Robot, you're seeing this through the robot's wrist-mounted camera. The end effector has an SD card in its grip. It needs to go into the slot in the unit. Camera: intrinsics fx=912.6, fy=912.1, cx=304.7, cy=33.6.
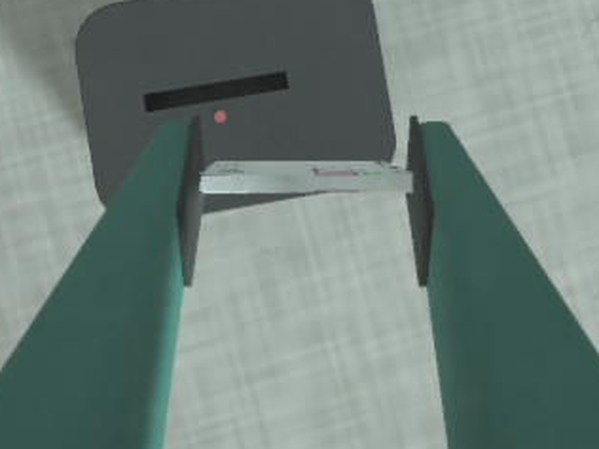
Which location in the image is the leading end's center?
(298, 168)

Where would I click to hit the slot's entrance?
(216, 91)

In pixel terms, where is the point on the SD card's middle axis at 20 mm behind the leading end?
(303, 176)

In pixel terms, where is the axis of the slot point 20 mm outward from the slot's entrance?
(213, 90)

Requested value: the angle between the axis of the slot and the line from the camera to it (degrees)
1

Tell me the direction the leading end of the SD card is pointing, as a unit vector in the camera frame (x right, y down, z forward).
[-0.03, 0.09, 0.99]

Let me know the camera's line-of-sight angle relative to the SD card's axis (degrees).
3

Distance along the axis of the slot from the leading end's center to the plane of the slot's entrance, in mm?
Unclear from nearly end-on: roughly 13 to 30 mm. A look from the side would help.

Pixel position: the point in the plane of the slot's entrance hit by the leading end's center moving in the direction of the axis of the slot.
(289, 156)

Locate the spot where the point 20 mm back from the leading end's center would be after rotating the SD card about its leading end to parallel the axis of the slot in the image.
(309, 180)

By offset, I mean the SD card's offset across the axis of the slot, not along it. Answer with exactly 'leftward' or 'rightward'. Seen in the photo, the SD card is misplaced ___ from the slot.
rightward

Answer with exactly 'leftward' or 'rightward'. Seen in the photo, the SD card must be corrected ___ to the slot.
leftward

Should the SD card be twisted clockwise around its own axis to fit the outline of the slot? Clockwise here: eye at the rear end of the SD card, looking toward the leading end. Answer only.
no

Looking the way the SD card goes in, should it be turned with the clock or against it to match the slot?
Against it

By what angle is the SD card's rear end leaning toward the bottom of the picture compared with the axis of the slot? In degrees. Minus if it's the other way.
-1

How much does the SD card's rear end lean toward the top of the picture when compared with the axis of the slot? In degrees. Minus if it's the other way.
+1

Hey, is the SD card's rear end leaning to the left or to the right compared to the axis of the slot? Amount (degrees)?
2° left

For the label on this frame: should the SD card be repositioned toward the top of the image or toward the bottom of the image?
Top

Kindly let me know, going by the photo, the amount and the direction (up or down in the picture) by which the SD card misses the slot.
Down, 11 mm
